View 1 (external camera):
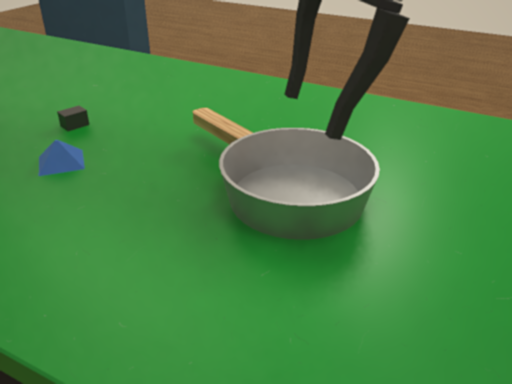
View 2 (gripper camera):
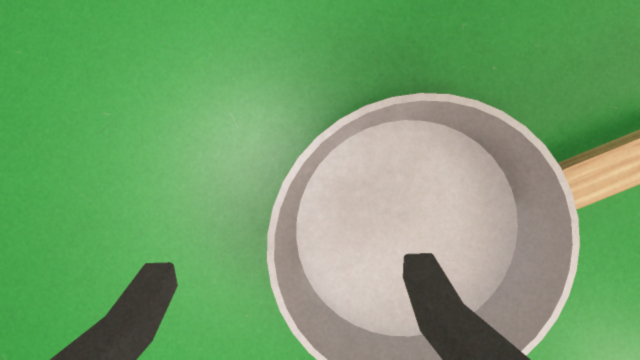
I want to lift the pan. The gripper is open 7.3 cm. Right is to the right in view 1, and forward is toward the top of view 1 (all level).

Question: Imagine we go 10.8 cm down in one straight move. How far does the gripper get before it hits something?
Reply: All the way
